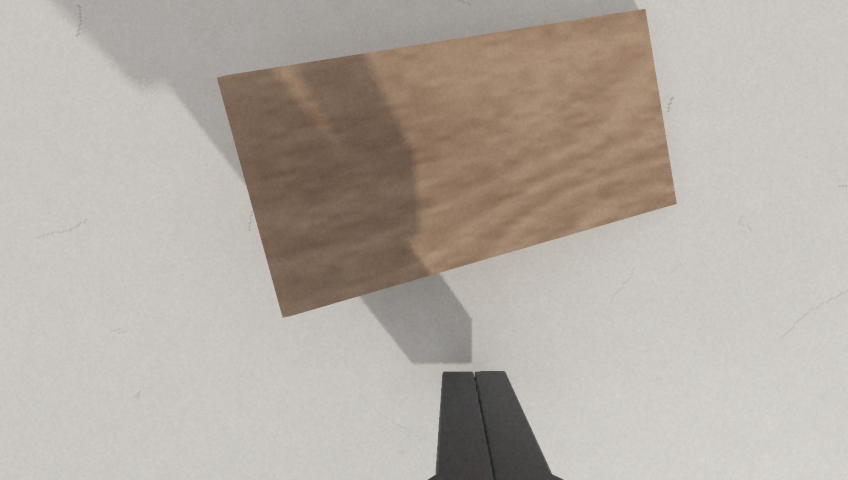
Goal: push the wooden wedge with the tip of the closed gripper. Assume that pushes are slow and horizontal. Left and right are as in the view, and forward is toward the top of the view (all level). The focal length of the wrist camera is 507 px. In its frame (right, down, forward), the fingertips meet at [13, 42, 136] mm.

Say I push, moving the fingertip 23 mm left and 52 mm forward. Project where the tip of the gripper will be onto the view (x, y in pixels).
[387, 202]

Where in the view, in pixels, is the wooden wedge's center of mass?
[422, 163]

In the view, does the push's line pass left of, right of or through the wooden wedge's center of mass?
Left of it

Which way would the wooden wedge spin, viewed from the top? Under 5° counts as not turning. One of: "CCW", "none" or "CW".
CW
